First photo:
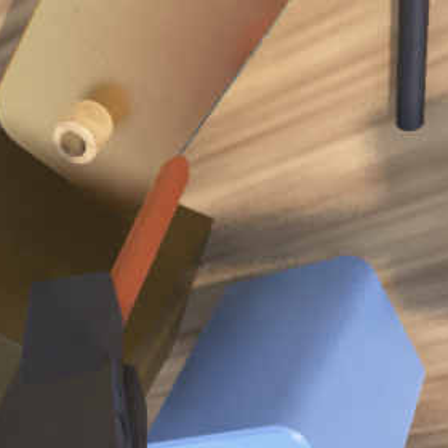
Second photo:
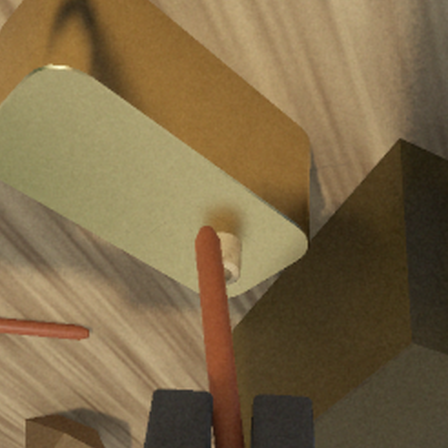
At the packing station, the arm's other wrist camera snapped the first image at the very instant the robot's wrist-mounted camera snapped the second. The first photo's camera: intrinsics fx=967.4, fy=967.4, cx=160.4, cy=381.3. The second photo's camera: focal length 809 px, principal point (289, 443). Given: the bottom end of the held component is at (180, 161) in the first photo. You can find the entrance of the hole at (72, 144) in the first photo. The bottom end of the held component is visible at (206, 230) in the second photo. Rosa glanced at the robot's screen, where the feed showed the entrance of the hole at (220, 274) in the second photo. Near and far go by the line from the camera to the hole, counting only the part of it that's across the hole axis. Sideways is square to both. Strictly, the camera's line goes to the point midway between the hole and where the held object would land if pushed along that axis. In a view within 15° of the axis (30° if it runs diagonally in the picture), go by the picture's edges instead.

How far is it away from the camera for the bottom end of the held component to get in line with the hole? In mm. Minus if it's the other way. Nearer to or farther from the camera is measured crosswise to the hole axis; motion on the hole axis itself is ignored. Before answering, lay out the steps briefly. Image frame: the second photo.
The second photo: tip at (206, 230), hole at (220, 274)
The first photo: tip at (180, 161), hole at (72, 144)
Let g be the gap along the axis, d the offset away from the second photo's camera, and s the offset to the right in the second photo
s ≈ -3.5 mm
In the second photo it looks -7.9 mm out along the axis: 0.8 g + 0.6 d + 0.01 s = -7.9
In the first photo it looks 14.8 mm across the axis (right is positive): -0.7 d + 0.71 s = 14.8
Solving: g = 8.7 mm, d = -24.7 mm
So: 24.7
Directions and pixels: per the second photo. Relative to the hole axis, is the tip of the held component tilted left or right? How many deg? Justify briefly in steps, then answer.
Tip at (206, 230)
30 mm back along its center line: (220, 363)
If it were straight, that would be at (196, 366)
The difference has a component of 24.4 px right
At about 5.82 px/mm, that's 24.4 / 5.82 = 4.2 mm
Its tail end leans asin(4.2 / 30) = 8° that way, so its tip points left
So: left, 8°
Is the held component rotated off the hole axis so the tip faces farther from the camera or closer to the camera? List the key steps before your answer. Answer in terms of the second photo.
If it were straight, the held component would be seen about 50° from end-on
It's seen about 48° from end-on
Its tail end leans 50 - 48 = 2° closer to the camera, so its tip points farther from the camera
So: farther
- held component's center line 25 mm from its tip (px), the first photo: (130, 269)
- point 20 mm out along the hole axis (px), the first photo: (21, 205)
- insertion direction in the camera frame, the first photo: [0.37, -0.67, 0.65]
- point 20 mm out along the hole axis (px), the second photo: (215, 351)
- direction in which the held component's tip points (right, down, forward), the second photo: [-0.13, -0.88, 0.45]
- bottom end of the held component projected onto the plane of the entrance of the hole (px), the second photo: (209, 194)
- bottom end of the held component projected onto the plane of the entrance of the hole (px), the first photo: (198, 134)
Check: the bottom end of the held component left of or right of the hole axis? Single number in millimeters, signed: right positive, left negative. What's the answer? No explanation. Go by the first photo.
16.2
